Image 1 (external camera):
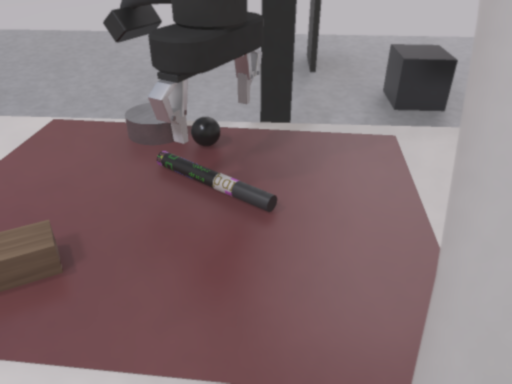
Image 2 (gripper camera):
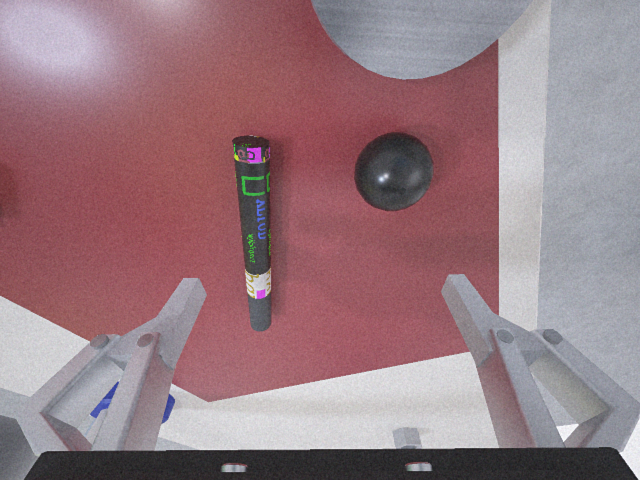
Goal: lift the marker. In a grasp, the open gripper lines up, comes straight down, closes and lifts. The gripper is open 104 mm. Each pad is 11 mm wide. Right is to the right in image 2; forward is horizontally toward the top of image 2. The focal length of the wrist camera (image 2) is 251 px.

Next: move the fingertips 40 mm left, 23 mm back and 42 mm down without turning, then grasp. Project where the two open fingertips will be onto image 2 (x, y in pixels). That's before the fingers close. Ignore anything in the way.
[173, 258] and [341, 256]

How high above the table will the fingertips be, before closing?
8 mm

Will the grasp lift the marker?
Yes.
